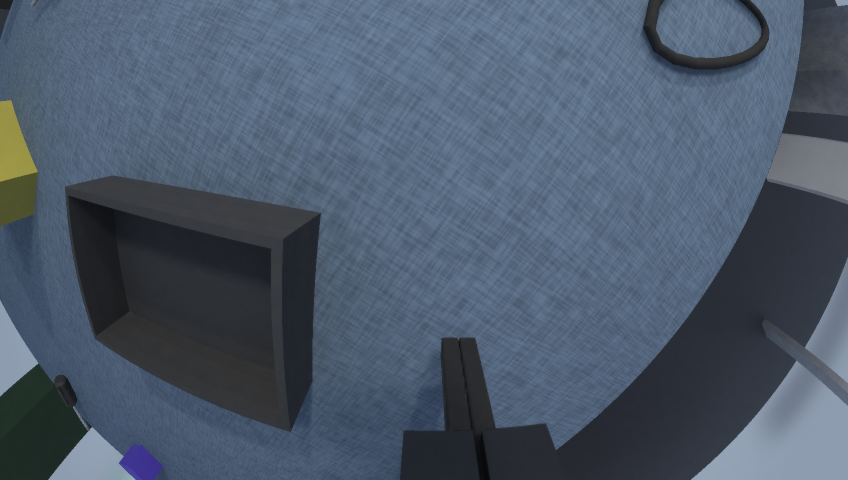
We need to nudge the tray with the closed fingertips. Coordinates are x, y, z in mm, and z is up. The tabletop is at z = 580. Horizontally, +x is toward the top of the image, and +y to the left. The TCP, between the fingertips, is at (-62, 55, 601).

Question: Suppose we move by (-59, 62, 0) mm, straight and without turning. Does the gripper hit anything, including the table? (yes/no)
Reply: no

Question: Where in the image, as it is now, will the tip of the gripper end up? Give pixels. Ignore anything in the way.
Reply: (326, 432)

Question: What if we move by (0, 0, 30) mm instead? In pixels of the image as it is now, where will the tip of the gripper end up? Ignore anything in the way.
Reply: (465, 401)
